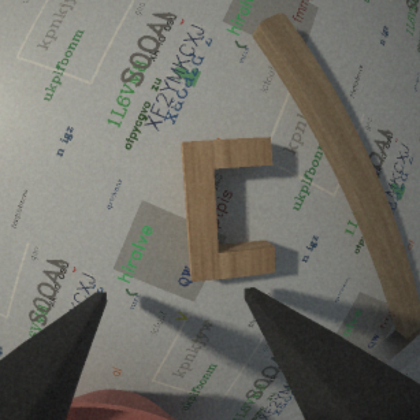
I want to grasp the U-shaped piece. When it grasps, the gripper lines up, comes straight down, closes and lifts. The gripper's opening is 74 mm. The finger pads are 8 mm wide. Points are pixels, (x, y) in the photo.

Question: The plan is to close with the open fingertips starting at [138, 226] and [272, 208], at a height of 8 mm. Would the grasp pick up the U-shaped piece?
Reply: Yes
